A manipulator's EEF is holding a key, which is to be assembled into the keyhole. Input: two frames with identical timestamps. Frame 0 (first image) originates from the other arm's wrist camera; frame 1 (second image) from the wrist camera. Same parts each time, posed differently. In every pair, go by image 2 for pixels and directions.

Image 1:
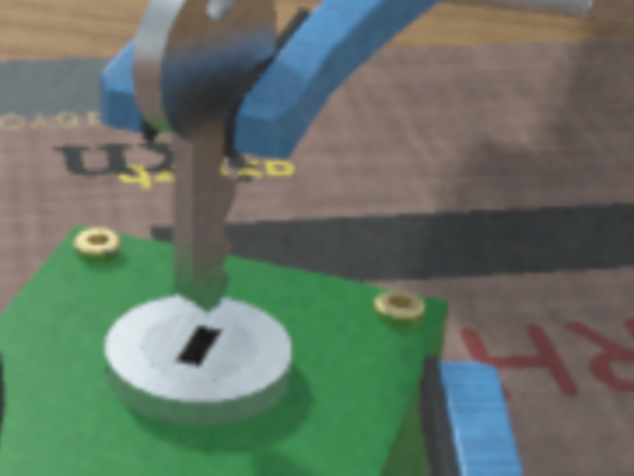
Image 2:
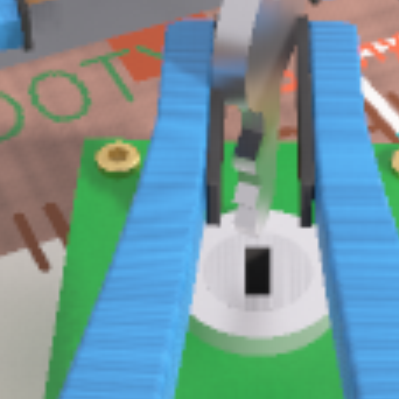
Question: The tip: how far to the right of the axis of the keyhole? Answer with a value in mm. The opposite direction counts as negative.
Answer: -1

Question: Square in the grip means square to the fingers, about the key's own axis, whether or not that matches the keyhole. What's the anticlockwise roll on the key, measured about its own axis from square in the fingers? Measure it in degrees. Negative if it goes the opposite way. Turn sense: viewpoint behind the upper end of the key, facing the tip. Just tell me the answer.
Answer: -21

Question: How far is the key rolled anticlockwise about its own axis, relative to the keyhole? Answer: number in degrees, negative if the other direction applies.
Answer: -21
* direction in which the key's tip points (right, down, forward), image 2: [-0.04, 0.82, 0.57]

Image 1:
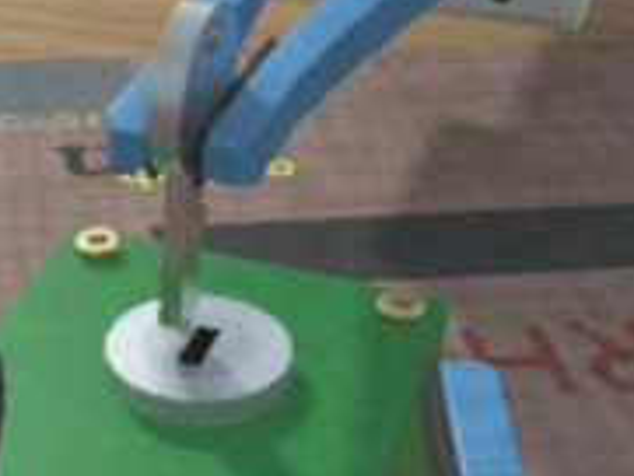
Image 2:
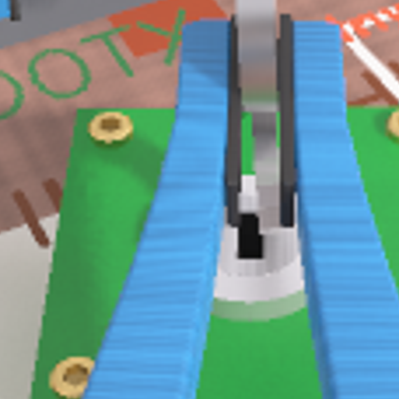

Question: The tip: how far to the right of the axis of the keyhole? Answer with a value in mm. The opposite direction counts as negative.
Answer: +3

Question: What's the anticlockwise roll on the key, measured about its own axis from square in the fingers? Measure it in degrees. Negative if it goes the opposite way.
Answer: 0

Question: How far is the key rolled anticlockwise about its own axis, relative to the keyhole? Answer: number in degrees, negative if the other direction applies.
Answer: 0
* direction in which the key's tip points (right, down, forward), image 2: [0.05, 0.81, 0.58]
